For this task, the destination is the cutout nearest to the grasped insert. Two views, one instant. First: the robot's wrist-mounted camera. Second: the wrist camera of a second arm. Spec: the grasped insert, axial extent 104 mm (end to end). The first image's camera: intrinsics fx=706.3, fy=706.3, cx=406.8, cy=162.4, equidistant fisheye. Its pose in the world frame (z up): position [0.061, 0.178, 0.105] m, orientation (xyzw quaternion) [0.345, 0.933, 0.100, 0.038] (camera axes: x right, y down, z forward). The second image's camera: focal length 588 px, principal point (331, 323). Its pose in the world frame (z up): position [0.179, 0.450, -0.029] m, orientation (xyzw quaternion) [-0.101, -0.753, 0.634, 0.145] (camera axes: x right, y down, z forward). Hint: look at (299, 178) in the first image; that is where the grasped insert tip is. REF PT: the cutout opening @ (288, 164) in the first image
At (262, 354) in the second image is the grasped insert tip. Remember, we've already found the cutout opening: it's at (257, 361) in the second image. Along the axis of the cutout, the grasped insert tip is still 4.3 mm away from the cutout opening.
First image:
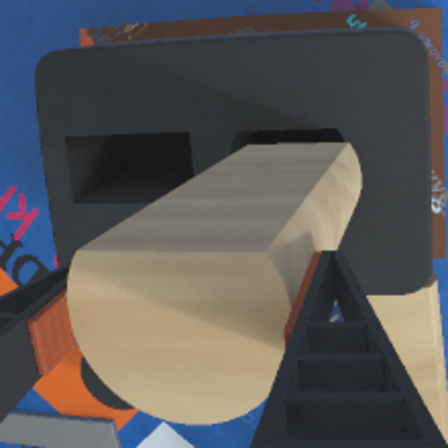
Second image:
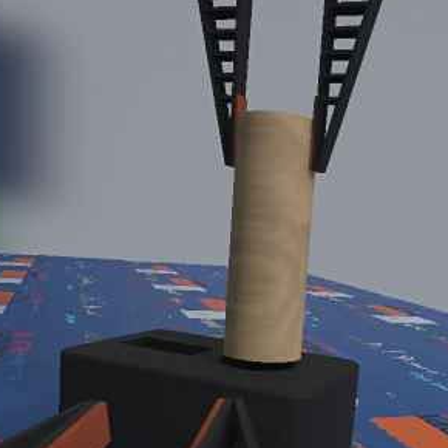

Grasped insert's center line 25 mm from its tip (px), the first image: (281, 198)
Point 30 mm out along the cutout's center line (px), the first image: (268, 190)
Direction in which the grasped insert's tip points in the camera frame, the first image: [0.03, -0.17, 0.98]
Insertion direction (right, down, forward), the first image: [0.00, -0.21, 0.98]
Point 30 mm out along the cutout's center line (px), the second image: (262, 297)
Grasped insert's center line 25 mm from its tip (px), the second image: (266, 300)
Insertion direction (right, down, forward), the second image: [-0.09, 0.98, 0.15]
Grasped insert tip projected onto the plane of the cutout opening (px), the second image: (261, 364)
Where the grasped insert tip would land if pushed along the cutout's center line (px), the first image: (301, 175)
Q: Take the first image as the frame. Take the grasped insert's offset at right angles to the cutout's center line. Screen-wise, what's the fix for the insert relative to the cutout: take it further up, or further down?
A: Take it further up on the screen.
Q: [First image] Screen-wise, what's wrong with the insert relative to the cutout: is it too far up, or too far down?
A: It's too far down on the screen.
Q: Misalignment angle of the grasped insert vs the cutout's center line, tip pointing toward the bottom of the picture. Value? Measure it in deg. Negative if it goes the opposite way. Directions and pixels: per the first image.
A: 2
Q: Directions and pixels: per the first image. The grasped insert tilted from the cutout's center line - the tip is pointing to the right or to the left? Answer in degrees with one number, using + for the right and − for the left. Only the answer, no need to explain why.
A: 1
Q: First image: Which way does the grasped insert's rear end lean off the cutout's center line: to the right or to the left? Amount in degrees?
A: 1° left
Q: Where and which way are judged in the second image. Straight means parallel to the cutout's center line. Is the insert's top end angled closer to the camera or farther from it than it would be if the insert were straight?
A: It's angled farther from the camera.
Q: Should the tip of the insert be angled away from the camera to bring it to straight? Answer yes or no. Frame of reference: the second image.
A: yes
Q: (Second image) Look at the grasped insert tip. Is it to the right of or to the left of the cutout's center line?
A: Right
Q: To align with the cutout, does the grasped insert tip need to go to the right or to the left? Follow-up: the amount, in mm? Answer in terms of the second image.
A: 2.0 mm left
